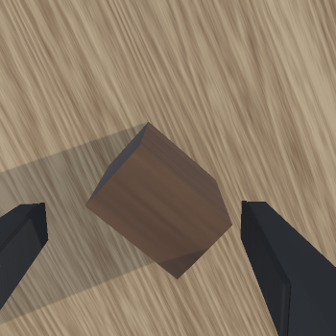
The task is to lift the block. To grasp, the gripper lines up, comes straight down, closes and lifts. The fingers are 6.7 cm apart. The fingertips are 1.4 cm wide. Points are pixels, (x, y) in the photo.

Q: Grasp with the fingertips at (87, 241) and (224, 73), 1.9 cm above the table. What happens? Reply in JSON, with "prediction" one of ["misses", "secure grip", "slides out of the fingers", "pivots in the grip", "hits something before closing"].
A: {"prediction": "secure grip"}
